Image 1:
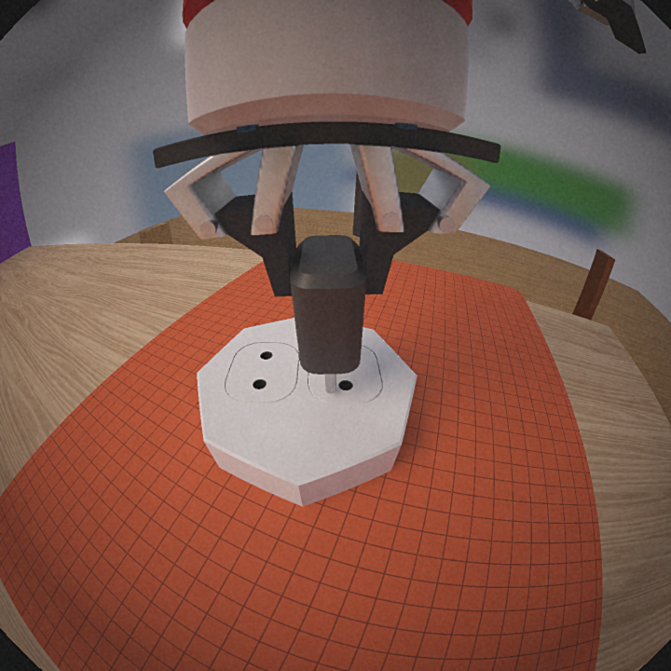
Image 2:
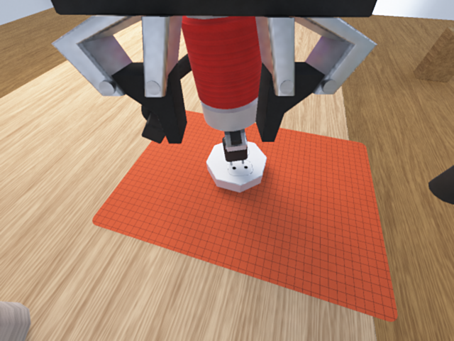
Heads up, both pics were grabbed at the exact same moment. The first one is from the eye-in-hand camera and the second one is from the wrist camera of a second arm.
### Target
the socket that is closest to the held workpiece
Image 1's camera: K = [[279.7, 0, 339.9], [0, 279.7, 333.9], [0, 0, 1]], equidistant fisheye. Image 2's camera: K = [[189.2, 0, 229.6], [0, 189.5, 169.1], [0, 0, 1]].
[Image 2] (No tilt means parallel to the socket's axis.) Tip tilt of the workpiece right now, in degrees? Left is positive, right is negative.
-6°

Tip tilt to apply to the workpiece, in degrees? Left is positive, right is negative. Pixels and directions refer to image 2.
+6°

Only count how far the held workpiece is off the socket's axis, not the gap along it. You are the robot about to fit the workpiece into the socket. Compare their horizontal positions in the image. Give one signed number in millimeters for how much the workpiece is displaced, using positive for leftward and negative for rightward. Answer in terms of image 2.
+5.1 mm

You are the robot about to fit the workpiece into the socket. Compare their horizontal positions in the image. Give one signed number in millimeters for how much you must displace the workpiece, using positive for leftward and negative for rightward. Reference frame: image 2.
-5.1 mm

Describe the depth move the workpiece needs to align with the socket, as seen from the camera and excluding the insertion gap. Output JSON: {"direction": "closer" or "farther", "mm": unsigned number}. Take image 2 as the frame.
{"direction": "closer", "mm": 5.6}
